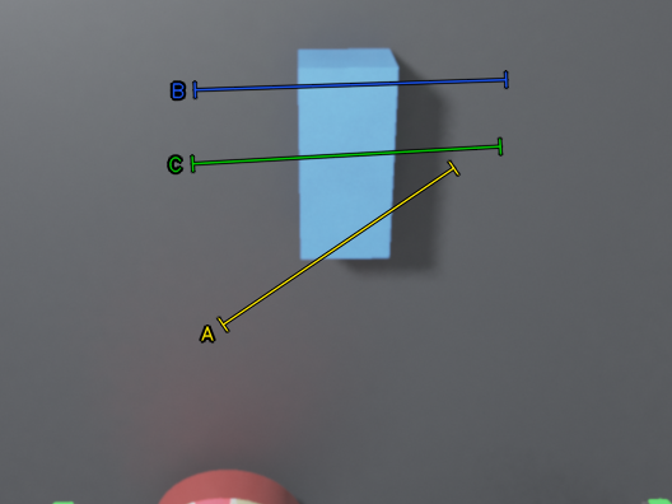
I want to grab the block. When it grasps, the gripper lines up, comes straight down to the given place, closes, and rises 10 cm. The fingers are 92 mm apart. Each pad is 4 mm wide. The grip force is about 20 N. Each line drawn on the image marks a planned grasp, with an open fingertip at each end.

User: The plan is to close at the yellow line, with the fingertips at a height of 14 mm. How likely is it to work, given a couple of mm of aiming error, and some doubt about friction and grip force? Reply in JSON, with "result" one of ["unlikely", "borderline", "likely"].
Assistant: {"result": "unlikely"}
